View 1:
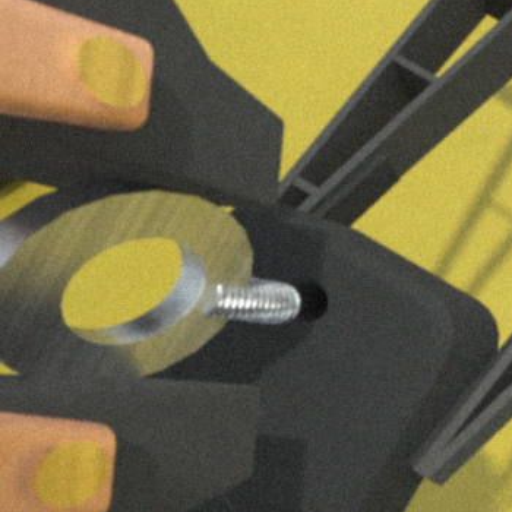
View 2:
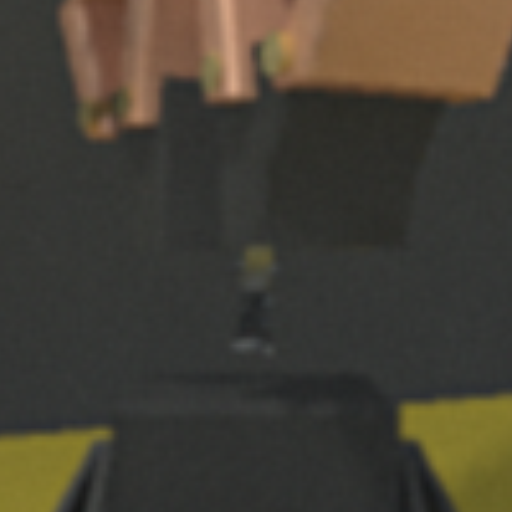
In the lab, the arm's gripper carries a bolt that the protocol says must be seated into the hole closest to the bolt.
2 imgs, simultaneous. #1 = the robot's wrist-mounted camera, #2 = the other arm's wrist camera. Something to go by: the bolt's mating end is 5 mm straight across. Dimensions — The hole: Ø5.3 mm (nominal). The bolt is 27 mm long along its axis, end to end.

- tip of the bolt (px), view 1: [281, 303]
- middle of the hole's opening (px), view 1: [304, 301]
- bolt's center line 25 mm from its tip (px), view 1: [19, 270]
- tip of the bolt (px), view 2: [252, 349]
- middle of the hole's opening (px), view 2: [265, 394]
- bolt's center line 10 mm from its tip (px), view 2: [257, 268]
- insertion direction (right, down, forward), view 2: [0.00, 1.00, 0.10]
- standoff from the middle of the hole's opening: 5.6 mm
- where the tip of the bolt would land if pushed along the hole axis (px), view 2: [252, 394]
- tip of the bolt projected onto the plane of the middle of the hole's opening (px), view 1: [315, 307]
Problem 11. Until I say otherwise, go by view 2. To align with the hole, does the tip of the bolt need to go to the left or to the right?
right
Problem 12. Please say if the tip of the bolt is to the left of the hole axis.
yes
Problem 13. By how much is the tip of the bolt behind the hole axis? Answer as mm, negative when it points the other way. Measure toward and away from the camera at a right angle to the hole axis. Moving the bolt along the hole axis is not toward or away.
-0.1
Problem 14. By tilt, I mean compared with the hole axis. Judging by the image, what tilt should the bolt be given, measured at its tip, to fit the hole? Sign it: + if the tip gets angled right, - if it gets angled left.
3°
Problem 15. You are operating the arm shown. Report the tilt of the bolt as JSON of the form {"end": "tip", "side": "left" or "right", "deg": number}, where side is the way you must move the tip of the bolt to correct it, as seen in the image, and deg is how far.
{"end": "tip", "side": "right", "deg": 3}
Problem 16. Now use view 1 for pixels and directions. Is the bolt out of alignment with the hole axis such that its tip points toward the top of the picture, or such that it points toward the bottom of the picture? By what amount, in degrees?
0°
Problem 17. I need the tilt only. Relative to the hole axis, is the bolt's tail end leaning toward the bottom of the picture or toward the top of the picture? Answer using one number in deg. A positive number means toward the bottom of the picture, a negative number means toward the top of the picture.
0
